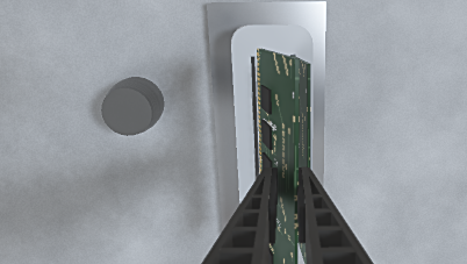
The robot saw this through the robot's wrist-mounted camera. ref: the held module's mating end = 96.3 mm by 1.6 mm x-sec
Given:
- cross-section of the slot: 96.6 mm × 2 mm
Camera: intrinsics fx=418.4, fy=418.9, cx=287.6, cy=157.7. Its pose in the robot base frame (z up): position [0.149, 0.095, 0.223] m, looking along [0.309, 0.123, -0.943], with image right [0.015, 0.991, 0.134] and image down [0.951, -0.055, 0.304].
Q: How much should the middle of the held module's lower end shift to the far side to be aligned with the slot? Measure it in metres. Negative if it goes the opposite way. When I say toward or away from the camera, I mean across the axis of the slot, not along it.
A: 0.0061
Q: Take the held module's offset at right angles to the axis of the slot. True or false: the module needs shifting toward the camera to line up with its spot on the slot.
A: False
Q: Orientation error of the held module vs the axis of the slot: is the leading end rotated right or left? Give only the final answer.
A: left
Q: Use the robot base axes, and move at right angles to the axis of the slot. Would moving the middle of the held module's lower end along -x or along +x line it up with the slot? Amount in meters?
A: 0.0062 m +x
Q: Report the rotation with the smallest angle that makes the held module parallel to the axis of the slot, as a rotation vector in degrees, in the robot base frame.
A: [9, -1, 0]
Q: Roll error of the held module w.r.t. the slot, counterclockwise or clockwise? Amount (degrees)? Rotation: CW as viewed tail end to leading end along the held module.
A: 0.7° clockwise
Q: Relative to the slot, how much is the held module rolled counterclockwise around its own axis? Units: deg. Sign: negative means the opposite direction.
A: -0.7
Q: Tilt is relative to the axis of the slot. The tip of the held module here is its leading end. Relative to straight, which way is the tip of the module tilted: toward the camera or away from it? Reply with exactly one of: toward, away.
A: toward
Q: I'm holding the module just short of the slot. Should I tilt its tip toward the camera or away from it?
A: Away from the camera.
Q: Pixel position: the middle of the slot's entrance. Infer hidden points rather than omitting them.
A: (256, 149)
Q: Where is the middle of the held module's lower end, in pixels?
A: (261, 159)
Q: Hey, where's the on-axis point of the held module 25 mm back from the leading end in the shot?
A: (275, 178)
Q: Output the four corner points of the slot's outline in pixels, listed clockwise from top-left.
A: (251, 60), (255, 60), (261, 226), (257, 227)
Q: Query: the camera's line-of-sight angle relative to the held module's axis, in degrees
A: 22.4
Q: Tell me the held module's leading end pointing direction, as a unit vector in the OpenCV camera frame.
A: [-0.29, -0.30, 0.91]
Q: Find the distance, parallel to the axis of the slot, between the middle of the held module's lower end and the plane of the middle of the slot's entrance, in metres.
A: 0.0368 m
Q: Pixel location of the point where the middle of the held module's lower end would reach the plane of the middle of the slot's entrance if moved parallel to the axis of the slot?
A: (256, 137)
